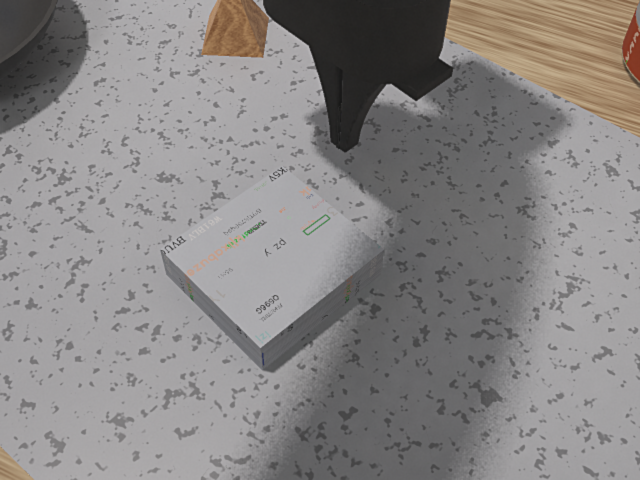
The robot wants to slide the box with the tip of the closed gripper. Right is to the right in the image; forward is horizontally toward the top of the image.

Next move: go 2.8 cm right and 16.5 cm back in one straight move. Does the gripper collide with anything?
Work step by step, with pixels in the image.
Path of the gripper's tip: [344, 143] to [418, 434]
Height above the table: 1.3 cm to 1.3 cm
After 6.3 cm, a finger hits the box at [366, 235].
Answer: Yes.
